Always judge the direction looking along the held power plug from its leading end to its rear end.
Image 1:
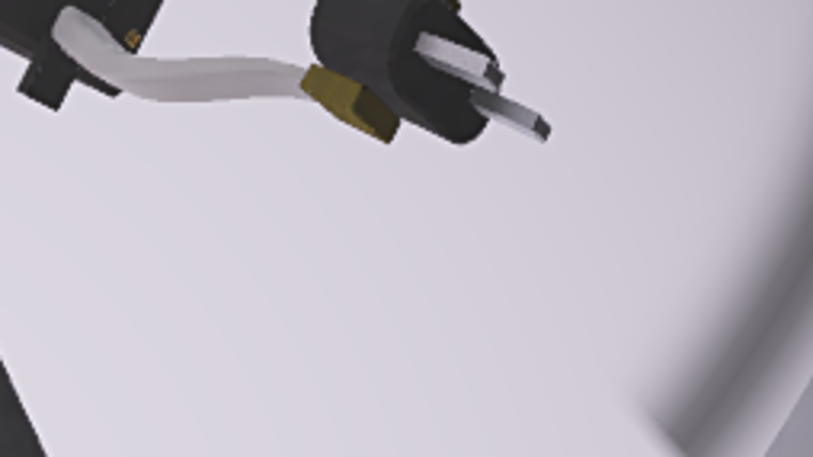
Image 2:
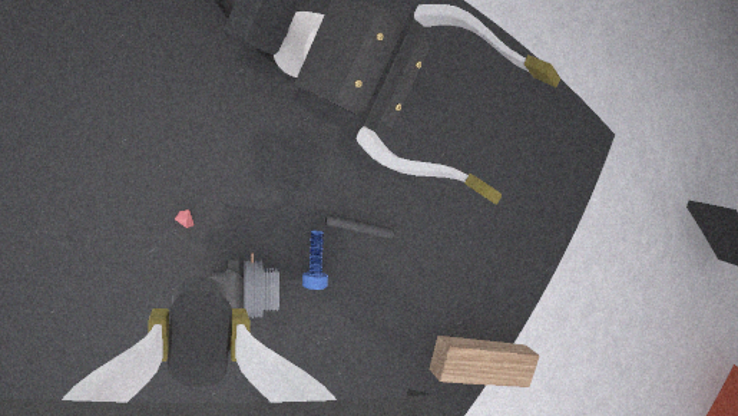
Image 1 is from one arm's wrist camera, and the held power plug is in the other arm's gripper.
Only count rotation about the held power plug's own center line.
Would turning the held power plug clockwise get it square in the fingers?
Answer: Yes

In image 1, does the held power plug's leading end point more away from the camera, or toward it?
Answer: Toward

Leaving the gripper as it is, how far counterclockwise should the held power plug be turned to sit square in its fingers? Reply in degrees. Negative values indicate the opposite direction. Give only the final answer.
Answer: -4

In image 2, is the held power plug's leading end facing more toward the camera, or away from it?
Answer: Away
